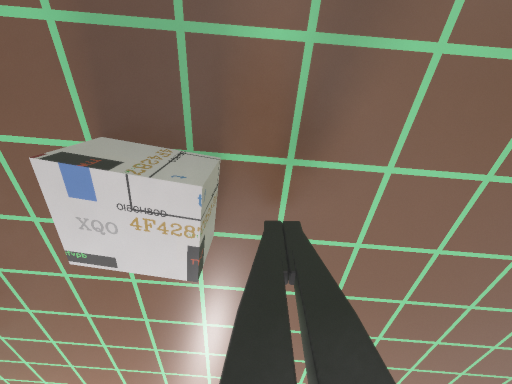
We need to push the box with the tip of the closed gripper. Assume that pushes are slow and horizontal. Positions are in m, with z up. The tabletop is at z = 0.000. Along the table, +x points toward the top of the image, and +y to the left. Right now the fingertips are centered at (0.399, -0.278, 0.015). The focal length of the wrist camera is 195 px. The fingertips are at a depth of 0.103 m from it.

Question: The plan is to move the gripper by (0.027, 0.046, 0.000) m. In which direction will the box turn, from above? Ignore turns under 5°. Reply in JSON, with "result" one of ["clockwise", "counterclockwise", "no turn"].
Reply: {"result": "counterclockwise"}

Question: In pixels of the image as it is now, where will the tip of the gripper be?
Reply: (188, 179)

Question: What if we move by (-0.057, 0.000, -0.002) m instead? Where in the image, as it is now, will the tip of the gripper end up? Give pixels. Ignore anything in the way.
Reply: (276, 293)
